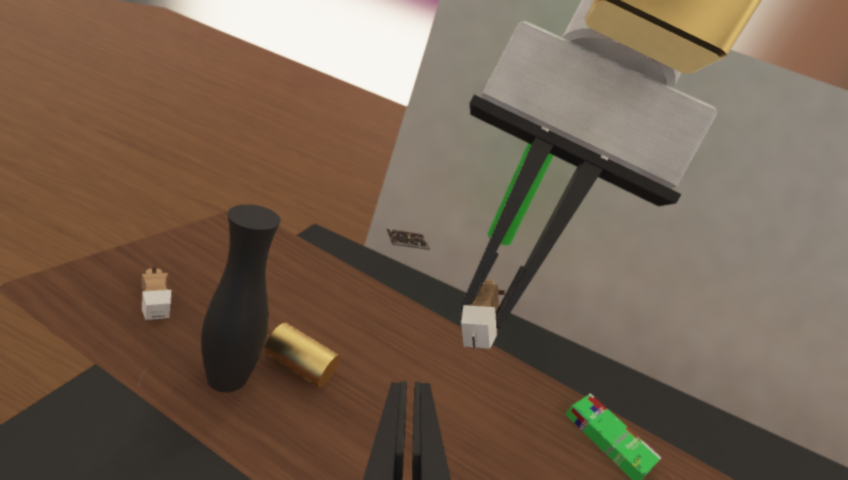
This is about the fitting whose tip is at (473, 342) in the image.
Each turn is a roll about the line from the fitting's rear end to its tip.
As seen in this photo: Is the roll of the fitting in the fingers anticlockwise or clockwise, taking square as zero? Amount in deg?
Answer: anticlockwise, 28.8°
